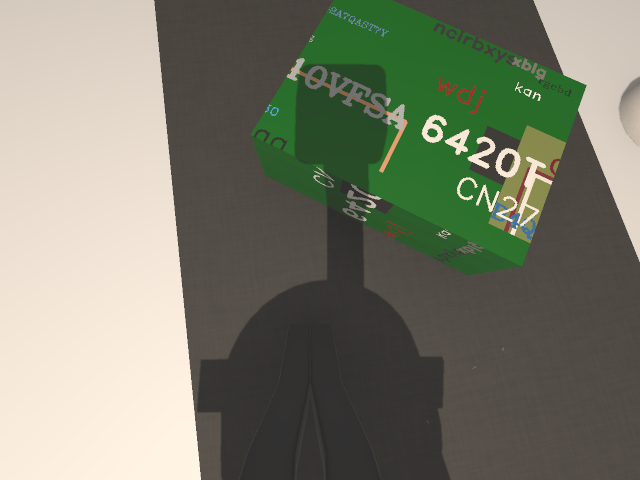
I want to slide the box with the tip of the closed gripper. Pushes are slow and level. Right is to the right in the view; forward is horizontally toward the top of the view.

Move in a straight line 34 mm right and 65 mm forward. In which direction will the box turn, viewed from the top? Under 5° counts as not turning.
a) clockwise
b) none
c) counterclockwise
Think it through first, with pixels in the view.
The push goes from (310, 334) to (381, 192).
In the view, it goes mostly up.
The center of mass is at (409, 134). Projected to the push's height, it's at (403, 144).
The push's line passes through the center of mass.
Pushing up, through the center of mass, slides it with almost no turn.
Answer: b
